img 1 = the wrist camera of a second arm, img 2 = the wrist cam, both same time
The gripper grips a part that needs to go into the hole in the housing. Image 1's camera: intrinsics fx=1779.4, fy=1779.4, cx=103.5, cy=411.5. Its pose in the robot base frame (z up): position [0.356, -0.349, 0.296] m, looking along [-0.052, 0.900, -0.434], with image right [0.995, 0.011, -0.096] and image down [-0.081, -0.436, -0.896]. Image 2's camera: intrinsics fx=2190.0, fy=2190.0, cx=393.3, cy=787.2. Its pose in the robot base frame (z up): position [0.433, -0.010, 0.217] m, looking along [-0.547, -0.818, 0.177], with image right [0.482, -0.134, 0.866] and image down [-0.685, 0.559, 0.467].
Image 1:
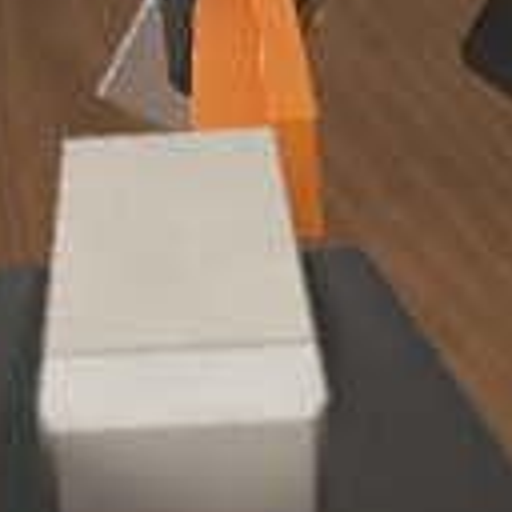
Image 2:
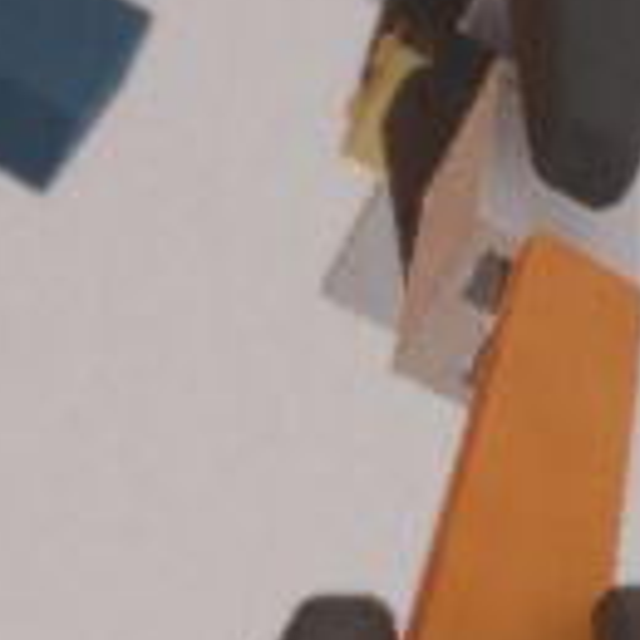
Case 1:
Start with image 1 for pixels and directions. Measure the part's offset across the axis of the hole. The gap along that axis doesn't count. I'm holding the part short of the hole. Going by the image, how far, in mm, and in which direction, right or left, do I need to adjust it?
7.5 mm, left

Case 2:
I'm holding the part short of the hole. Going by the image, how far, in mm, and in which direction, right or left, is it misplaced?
7.5 mm, right

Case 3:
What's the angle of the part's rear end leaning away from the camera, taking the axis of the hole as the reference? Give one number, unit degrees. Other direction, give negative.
5

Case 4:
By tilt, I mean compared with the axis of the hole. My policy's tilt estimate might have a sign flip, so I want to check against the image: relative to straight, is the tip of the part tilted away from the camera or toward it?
The tip is tilted toward the camera.

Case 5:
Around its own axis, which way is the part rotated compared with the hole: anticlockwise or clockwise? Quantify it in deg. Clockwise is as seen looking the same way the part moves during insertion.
1° clockwise
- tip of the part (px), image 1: (253, 181)
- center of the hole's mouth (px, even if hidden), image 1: (172, 227)
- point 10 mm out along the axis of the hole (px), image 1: (170, 184)
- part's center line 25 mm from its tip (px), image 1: (248, 109)
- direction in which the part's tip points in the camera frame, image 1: [-0.06, 0.41, -0.91]
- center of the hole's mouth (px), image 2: (514, 340)
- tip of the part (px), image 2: (559, 312)
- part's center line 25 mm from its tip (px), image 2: (535, 417)
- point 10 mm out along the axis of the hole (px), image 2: (509, 386)
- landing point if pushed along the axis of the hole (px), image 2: (561, 277)
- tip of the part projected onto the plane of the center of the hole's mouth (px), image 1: (259, 214)

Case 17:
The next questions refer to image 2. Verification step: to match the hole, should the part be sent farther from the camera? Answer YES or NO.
YES
